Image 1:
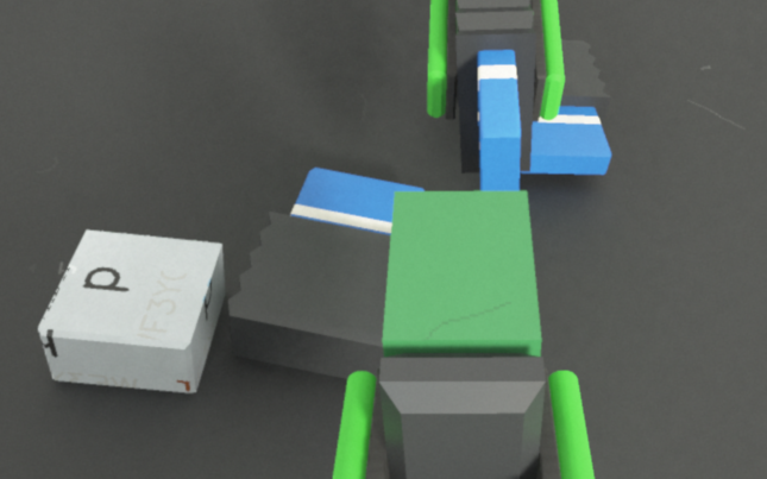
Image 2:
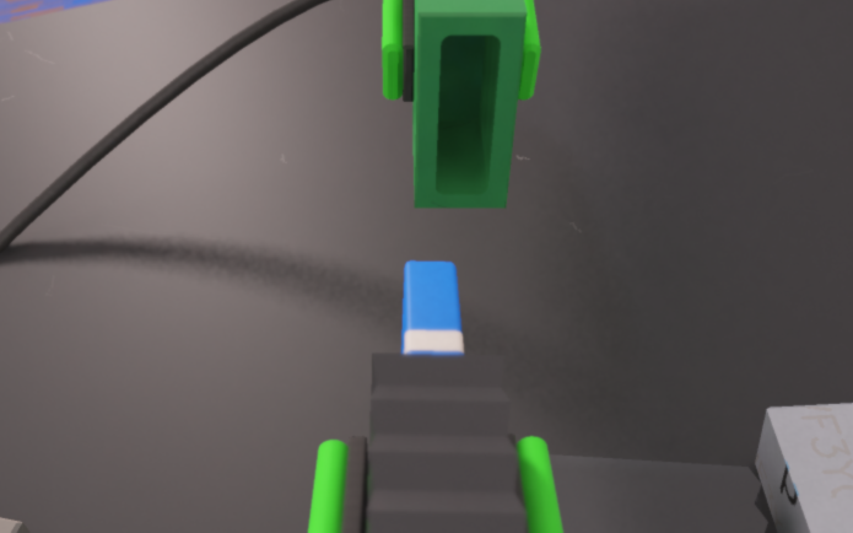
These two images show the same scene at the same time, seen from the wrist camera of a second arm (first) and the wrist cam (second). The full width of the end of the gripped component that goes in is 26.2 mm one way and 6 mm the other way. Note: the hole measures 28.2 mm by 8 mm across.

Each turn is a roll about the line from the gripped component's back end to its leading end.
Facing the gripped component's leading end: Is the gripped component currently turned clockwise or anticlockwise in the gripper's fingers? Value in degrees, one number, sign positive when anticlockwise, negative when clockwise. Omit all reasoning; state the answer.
4
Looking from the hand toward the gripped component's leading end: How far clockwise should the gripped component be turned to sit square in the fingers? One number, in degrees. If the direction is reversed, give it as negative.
-4
